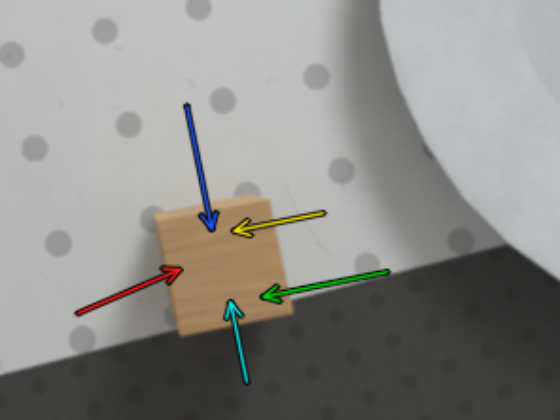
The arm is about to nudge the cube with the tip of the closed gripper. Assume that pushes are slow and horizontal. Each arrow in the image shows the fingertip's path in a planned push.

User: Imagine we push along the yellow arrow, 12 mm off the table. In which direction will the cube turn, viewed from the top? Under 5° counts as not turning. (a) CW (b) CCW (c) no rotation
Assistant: b
